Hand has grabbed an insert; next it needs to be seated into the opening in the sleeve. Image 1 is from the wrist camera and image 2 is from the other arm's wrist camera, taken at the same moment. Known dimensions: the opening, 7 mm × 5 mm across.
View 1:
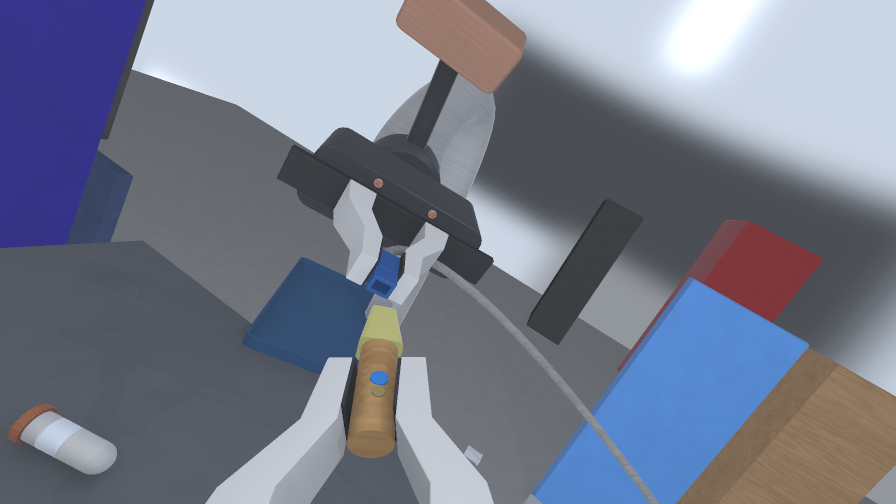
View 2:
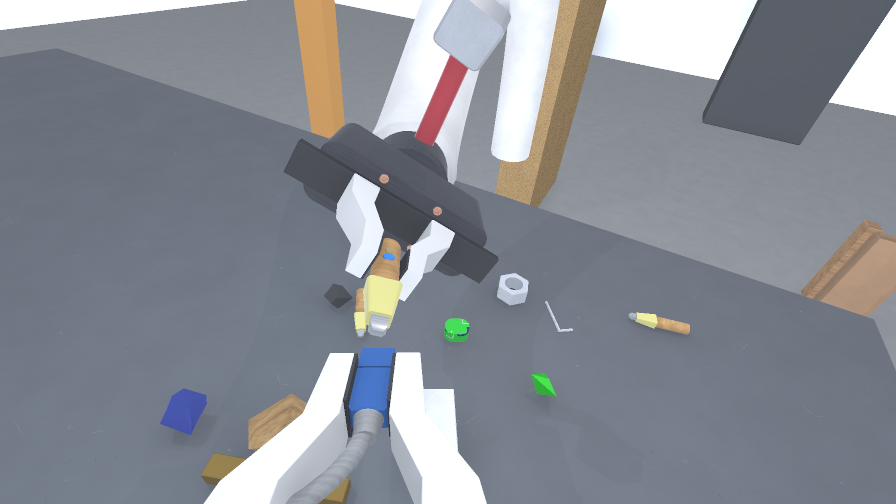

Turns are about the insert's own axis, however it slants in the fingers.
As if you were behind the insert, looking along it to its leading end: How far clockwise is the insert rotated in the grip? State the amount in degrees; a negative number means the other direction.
+15
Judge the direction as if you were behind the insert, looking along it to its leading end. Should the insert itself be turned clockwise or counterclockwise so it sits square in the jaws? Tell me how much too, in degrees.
15° counterclockwise
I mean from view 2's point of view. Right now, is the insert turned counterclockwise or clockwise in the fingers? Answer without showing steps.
counterclockwise
